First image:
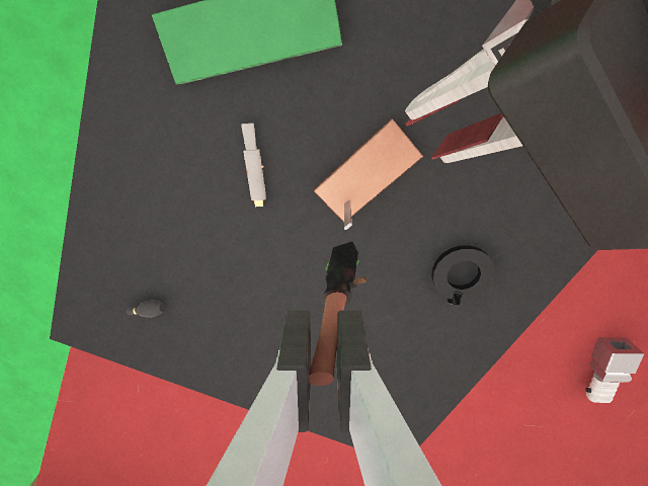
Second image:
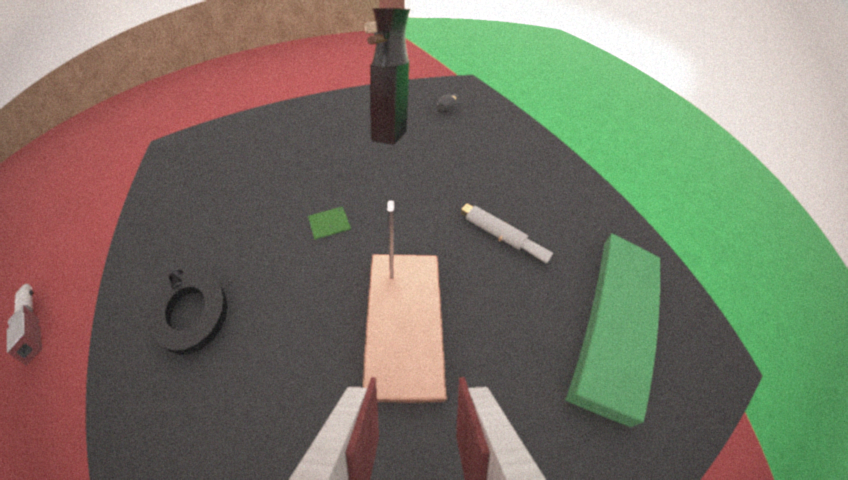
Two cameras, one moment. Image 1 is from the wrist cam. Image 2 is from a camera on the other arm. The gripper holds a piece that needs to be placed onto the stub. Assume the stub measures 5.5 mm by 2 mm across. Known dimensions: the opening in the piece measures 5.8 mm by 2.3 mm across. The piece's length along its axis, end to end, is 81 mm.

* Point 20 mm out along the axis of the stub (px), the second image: [390, 160]
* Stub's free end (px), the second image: [390, 205]
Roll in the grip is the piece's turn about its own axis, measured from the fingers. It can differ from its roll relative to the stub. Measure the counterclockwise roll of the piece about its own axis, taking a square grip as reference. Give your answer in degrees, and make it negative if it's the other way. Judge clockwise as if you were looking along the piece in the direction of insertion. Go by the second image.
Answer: 25
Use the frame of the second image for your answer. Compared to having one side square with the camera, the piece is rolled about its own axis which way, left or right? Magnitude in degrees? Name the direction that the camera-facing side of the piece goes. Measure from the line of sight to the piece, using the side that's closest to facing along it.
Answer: Left, 21°
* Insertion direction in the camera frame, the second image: [-0.05, 0.67, 0.74]
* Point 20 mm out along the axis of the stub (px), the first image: [348, 240]
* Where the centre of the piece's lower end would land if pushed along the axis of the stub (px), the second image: [389, 201]
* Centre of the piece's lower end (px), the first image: [345, 250]
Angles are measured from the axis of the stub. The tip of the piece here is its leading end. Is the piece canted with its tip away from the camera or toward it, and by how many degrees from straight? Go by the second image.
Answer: Tip toward the camera, 8°
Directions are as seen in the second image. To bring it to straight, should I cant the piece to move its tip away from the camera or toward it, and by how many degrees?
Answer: Tip away from the camera, 8°
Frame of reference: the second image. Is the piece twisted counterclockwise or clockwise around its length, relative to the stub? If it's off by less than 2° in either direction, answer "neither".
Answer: Clockwise
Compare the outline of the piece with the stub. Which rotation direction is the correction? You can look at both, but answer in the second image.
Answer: Counterclockwise
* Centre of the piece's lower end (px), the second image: [389, 136]
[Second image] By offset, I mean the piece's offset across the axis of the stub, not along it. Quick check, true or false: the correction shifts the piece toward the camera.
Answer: True
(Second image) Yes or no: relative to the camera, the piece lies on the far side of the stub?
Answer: Yes
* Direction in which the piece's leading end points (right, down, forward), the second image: [-0.05, 0.76, 0.65]
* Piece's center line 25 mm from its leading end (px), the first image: [340, 278]
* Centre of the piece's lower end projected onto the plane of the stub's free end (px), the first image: [345, 229]
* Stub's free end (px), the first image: [347, 226]
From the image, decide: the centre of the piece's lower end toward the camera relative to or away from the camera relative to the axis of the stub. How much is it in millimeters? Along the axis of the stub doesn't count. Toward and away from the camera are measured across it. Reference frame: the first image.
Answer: Away, 1.9 mm
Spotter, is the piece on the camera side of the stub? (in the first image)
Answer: No
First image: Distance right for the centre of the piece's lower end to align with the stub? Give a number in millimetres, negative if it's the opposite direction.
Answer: 1.4
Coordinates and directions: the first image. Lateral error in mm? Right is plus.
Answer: -1.4 mm
